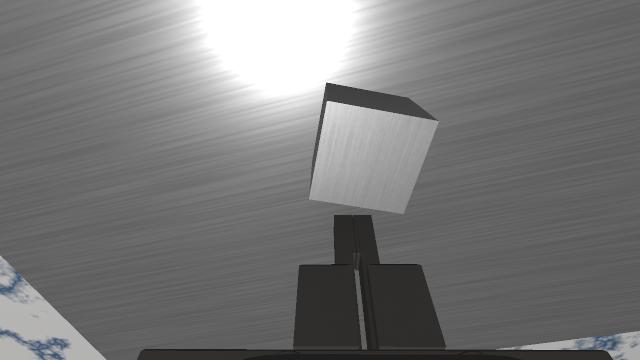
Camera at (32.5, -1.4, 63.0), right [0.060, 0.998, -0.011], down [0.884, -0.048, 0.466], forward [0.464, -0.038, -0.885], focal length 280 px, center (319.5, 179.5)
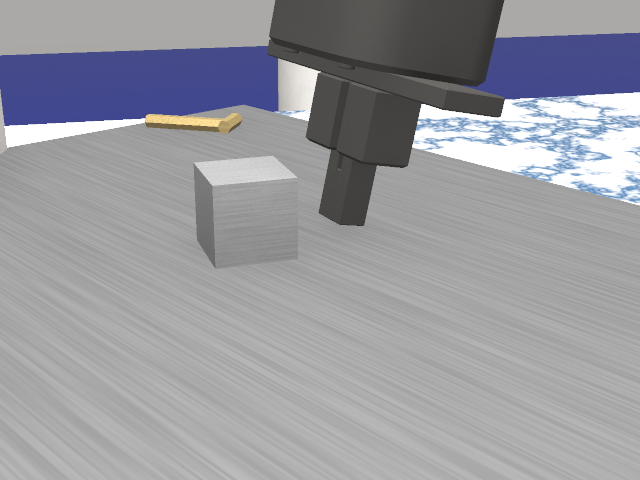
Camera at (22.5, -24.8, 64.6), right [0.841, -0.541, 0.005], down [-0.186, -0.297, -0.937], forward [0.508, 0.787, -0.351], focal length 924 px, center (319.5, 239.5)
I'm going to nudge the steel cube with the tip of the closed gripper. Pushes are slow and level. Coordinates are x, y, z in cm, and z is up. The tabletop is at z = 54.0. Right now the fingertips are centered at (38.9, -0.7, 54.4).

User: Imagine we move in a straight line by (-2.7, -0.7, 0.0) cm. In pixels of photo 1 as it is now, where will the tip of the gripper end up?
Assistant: (330, 158)

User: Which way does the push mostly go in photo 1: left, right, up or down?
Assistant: up

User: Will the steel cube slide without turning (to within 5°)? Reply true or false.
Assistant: false
